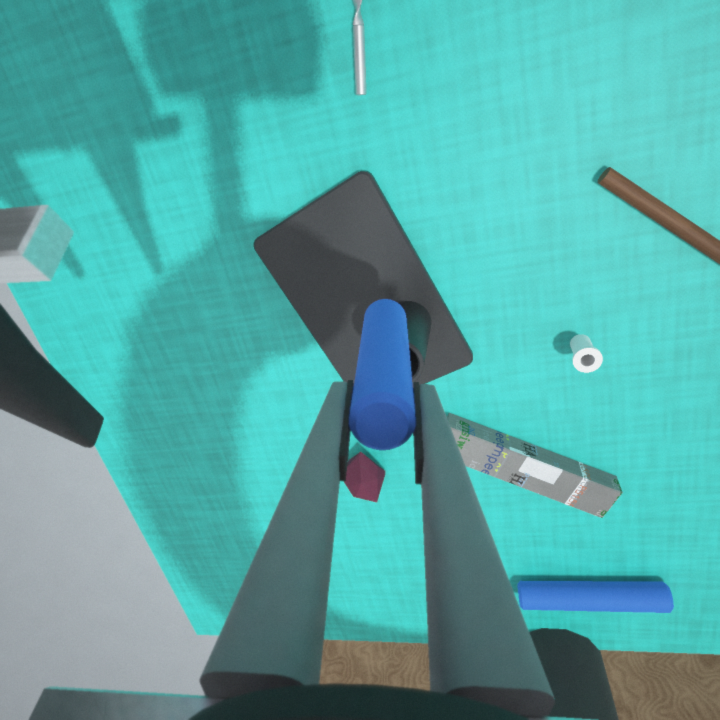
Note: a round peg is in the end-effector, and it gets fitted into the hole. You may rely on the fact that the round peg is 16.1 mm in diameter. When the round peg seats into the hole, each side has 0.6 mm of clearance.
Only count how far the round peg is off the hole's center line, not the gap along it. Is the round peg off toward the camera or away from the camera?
toward the camera
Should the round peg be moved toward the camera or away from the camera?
away from the camera
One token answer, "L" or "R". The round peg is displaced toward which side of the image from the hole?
L
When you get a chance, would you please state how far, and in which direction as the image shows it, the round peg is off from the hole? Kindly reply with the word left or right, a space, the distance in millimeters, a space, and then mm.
left 10.1 mm
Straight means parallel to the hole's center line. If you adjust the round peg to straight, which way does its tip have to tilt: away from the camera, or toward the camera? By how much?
Toward the camera, 7 degrees
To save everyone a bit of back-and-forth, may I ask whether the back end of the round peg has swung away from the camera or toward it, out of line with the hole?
Toward
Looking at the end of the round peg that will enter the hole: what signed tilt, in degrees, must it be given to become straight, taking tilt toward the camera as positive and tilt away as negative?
7°
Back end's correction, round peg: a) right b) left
b
